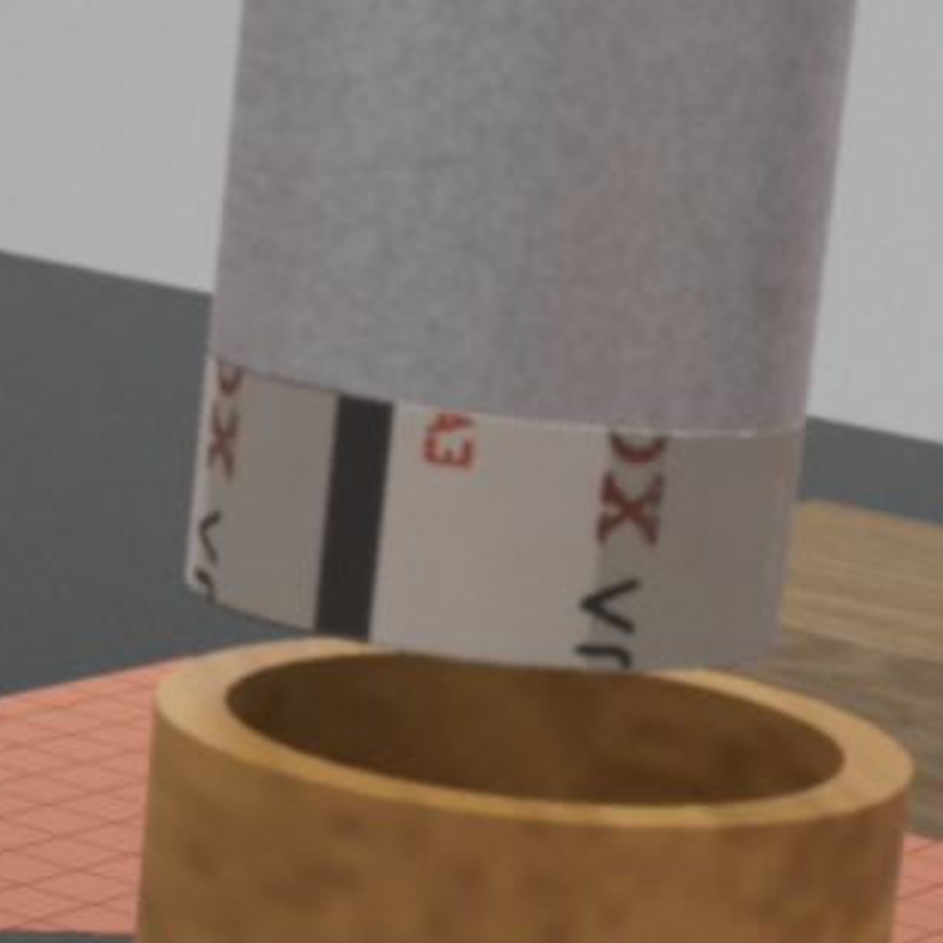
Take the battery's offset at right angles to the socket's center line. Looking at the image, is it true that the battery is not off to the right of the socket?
Yes

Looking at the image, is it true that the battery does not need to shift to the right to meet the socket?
No

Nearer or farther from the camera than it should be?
farther

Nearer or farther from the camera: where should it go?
nearer

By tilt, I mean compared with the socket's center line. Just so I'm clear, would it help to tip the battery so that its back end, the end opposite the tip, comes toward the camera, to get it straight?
Yes
